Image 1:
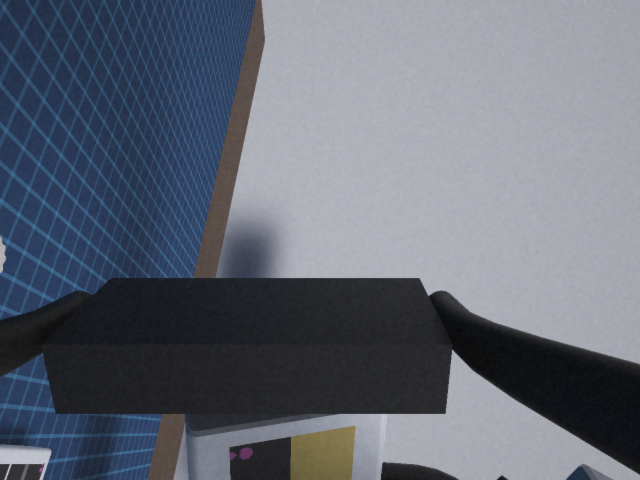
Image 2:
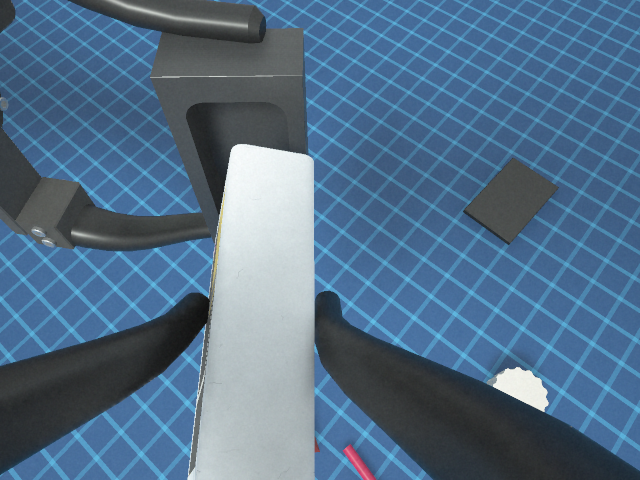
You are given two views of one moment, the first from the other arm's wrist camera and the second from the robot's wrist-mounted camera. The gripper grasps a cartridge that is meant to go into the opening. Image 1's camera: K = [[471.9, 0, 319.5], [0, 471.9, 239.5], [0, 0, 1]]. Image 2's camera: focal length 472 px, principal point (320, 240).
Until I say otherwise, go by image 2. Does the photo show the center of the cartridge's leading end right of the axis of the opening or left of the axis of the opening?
right
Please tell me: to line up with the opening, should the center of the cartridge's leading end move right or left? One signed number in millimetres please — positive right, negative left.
-2.9
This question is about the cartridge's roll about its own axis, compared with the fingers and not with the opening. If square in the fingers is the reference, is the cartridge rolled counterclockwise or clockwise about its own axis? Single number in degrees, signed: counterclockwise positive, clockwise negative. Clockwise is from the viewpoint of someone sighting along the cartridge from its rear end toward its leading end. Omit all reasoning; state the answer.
-16
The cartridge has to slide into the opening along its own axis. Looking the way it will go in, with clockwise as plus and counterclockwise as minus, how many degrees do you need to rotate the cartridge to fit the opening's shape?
-16°
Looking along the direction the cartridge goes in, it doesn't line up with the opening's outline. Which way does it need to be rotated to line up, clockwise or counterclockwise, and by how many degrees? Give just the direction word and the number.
counterclockwise 16
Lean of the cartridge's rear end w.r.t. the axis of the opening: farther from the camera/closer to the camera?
farther
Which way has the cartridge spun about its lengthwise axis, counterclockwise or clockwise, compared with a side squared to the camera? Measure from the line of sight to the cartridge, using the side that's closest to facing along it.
clockwise
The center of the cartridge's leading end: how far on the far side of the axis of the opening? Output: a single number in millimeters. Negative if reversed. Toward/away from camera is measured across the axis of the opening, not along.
-0.6
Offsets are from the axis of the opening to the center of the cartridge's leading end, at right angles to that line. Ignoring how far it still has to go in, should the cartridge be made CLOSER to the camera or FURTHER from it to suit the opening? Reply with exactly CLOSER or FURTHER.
FURTHER
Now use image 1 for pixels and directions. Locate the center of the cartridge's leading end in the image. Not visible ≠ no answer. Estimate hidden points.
(286, 393)
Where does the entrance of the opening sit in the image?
(284, 367)
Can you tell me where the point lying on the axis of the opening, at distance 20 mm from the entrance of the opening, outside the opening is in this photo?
(286, 436)
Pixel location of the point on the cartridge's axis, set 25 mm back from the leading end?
(285, 473)
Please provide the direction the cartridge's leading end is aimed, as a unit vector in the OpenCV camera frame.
[0.04, -0.95, -0.32]
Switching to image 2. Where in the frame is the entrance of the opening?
(249, 178)
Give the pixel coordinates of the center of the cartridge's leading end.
(257, 206)
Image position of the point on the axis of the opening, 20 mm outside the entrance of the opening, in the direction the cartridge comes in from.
(243, 241)
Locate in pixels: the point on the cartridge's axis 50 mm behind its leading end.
(244, 408)
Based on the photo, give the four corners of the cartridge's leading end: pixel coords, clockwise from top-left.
(236, 142), (312, 155), (273, 250), (217, 244)
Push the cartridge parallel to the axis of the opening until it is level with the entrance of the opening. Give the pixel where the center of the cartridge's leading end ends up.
(260, 177)
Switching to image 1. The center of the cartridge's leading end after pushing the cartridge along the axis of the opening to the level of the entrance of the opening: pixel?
(285, 360)
